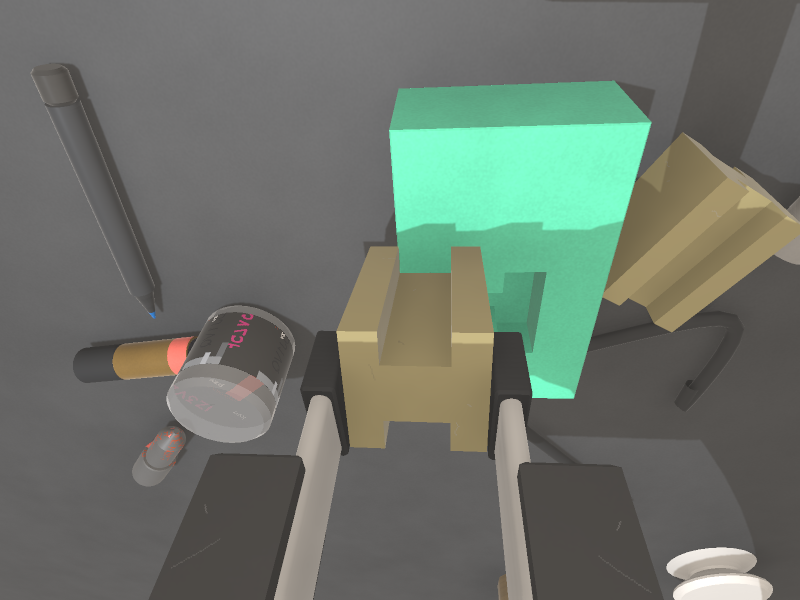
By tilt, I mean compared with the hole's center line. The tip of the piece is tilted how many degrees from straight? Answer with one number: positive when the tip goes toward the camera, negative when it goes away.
-12.9°

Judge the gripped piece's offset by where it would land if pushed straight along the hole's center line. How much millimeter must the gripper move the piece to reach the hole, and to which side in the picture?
15.3 mm to the right

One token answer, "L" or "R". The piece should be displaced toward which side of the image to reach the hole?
R

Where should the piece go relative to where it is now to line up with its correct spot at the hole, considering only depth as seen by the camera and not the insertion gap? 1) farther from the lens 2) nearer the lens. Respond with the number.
1

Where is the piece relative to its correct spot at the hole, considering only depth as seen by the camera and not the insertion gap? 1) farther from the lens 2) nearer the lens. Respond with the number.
2

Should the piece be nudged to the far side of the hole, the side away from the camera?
Yes
